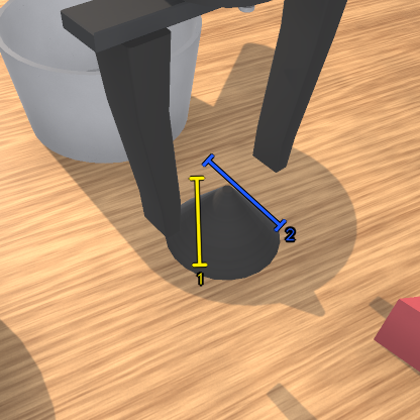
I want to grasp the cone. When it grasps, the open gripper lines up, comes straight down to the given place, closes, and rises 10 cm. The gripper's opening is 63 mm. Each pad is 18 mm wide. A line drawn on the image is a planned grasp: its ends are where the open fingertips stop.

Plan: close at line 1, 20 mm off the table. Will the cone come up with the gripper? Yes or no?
No
